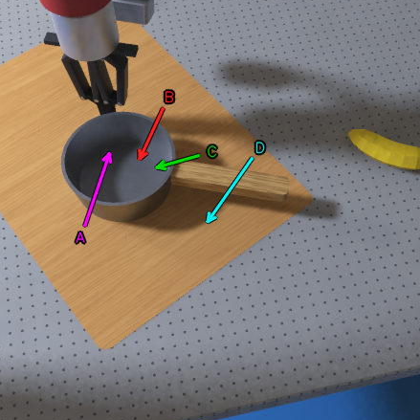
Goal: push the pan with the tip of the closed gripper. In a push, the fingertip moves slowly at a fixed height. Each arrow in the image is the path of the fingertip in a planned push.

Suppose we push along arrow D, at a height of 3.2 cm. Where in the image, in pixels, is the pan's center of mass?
(131, 173)

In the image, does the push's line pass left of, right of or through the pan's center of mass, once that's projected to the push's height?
Right of it

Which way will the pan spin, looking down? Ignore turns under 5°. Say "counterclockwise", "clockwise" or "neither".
clockwise
